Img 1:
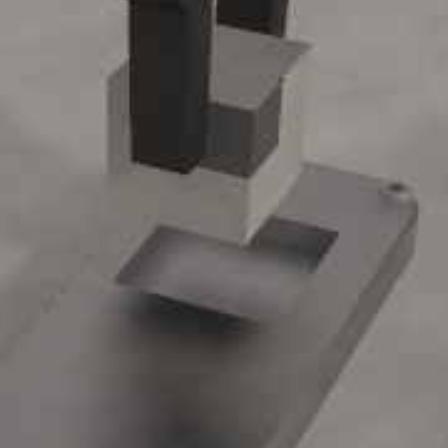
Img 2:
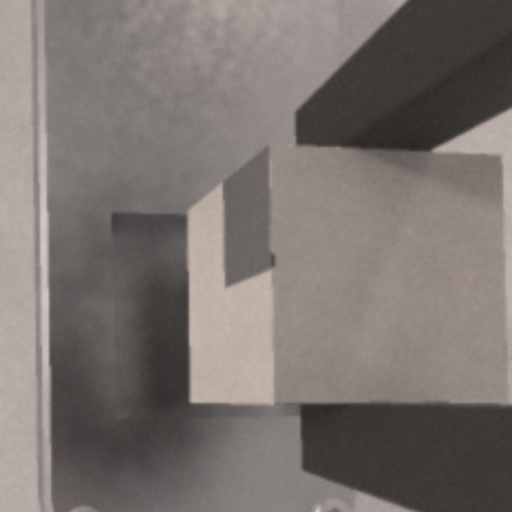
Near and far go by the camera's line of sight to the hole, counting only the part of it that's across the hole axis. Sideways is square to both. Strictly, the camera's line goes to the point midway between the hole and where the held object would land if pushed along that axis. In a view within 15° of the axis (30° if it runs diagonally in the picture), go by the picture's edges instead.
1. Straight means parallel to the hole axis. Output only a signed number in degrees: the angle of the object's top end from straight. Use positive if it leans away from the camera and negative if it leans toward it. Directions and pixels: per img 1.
2
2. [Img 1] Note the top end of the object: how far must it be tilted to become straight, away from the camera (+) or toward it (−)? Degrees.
-2°
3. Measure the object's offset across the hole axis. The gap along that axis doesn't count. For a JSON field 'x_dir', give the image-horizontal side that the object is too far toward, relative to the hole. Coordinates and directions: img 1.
left
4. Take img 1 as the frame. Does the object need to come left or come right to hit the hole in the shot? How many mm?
Right, 4.4 mm
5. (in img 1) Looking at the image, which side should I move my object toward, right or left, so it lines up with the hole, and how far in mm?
Right, 4.4 mm
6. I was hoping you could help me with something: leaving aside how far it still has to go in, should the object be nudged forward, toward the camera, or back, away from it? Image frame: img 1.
forward
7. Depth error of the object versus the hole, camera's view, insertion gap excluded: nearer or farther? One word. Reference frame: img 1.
farther
